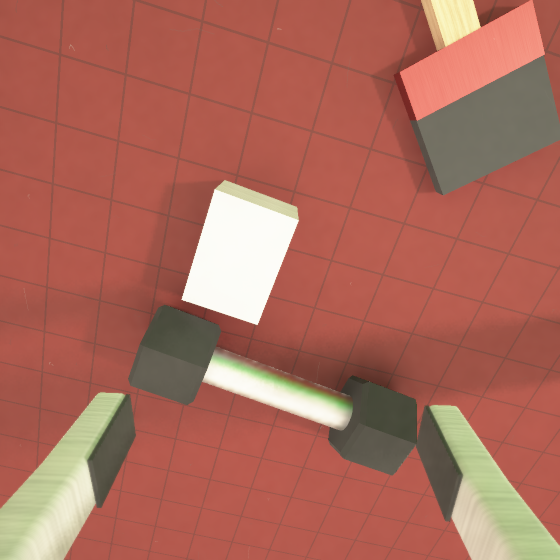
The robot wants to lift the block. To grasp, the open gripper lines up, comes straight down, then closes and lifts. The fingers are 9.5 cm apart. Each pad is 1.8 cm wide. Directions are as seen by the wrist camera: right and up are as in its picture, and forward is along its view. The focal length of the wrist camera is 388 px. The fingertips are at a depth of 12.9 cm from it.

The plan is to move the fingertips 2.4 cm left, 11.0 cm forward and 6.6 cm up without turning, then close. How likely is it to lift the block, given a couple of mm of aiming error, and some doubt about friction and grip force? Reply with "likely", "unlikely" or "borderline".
likely
